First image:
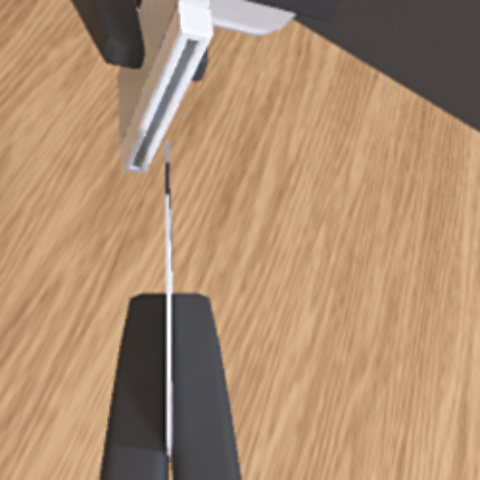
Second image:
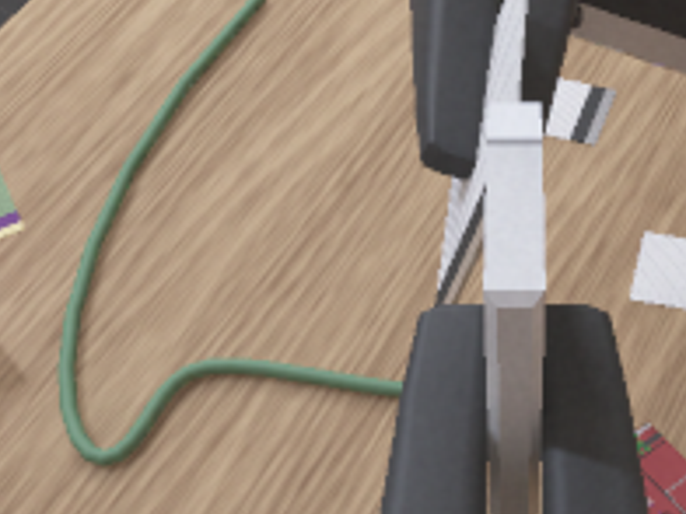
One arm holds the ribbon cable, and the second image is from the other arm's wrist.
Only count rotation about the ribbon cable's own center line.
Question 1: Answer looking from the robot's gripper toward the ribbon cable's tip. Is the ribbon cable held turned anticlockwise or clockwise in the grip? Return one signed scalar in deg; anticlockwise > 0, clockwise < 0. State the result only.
+1

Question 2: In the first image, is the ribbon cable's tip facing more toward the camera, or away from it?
Away
